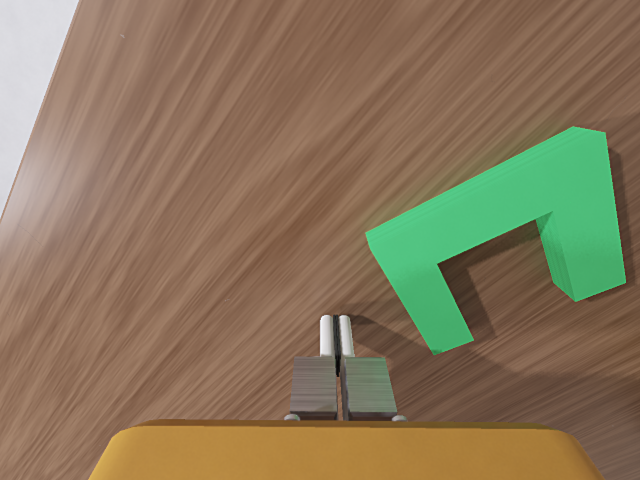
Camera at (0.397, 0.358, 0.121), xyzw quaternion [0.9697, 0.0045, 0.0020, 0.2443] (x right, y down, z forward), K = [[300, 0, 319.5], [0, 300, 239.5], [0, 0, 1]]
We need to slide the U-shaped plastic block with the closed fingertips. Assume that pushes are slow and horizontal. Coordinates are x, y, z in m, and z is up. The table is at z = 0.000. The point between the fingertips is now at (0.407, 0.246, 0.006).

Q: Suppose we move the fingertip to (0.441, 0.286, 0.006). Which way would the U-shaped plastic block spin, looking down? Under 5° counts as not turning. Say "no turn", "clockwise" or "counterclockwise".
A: clockwise

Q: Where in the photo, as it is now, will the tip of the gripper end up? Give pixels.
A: (414, 257)

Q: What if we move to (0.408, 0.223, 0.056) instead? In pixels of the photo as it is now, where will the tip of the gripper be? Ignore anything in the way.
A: (342, 454)

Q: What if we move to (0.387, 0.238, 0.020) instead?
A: (296, 357)

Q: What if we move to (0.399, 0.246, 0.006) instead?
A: (319, 324)

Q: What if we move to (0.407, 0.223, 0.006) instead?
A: (333, 355)

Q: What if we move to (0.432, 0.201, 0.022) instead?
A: (381, 408)

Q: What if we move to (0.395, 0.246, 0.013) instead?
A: (313, 335)
